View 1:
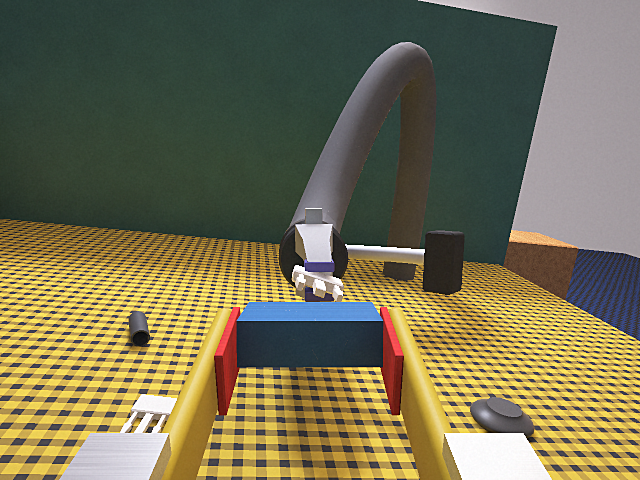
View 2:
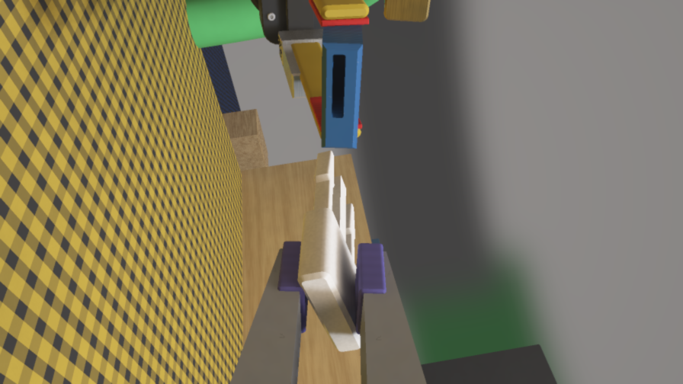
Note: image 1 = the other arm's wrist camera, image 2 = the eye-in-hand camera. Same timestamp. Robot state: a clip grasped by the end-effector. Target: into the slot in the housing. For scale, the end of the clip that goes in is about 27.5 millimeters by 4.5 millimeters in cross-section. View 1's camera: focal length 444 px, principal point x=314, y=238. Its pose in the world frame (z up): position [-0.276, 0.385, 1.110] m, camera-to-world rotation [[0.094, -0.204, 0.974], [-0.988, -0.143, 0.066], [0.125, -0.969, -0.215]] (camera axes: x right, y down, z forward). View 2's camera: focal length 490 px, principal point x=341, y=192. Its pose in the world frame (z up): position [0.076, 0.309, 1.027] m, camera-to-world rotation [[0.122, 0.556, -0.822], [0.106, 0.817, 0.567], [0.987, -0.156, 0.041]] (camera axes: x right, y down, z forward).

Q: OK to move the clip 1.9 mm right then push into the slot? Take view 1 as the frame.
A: No. Roll the clip 18° clockwise, as seen from its back end. Then make that move, and guide it straight in.
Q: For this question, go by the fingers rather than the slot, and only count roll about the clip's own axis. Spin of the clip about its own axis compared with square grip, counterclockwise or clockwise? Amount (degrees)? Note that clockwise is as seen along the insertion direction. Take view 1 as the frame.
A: 18° counterclockwise
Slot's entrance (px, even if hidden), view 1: x=326, y=323
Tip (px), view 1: x=320, y=292
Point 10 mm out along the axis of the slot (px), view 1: x=326, y=316
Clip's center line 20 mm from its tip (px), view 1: x=318, y=285
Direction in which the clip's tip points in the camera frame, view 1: [0.03, 0.08, -1.00]
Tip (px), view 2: x=336, y=182
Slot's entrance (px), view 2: x=338, y=87
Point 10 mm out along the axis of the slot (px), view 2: x=338, y=99
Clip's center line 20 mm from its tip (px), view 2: x=335, y=228
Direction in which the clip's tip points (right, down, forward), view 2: [0.01, -0.66, 0.75]
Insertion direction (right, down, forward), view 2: [0.01, -0.63, 0.77]
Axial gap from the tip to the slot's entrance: 59.5 mm
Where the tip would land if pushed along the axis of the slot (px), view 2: x=338, y=92
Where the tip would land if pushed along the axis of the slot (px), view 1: x=321, y=322
